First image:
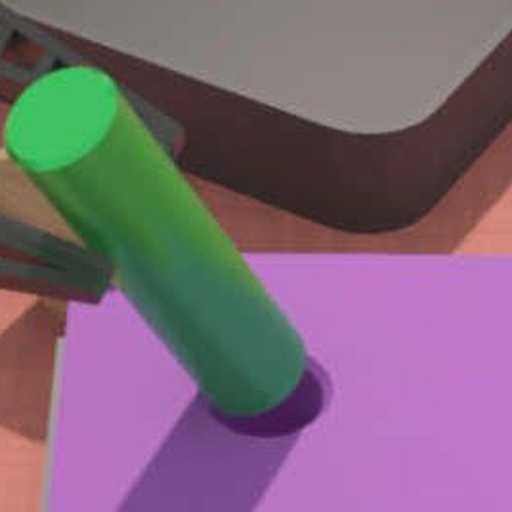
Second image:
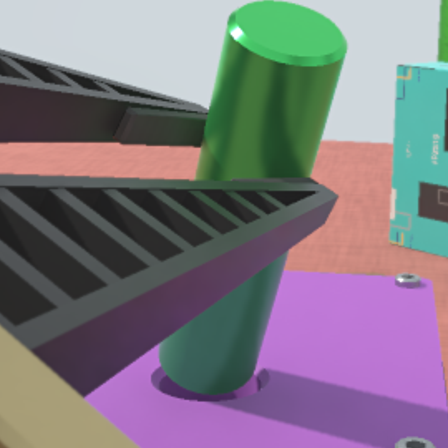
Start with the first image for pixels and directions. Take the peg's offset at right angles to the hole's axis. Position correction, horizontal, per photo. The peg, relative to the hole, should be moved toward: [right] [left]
Right
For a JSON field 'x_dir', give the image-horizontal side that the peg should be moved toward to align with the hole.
right
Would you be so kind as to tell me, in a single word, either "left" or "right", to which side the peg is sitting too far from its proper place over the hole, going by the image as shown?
left
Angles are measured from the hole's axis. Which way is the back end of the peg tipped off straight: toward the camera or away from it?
The back end is tipped toward the camera.
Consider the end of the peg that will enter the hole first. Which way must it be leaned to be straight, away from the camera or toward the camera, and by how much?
Toward the camera, 14°
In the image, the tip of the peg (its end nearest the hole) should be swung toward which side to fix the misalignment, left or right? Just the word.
left
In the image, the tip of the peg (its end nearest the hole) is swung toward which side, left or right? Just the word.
right
